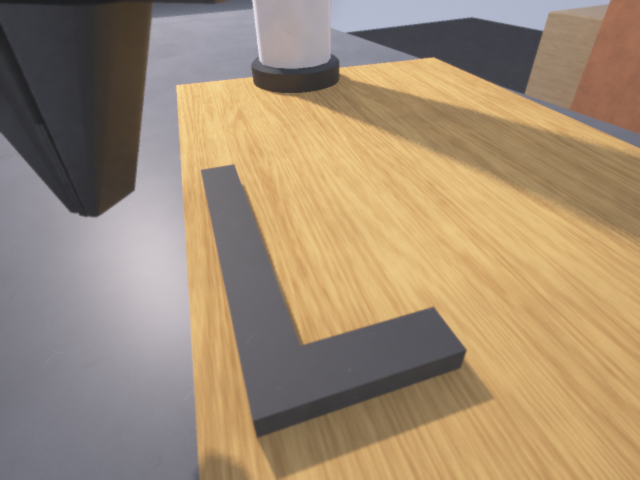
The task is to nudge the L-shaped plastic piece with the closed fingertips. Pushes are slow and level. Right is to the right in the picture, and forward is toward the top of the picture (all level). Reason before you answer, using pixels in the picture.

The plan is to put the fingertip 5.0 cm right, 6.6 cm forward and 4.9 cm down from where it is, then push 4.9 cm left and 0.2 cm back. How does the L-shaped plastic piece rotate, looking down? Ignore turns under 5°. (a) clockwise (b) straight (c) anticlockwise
Center of mass: (268, 274)
Path: (288, 211) to (194, 215)
Looking along the push, its line passes 4.8 cm right of the center of mass.
Pushing on the right turns it counterclockwise.
Answer: c
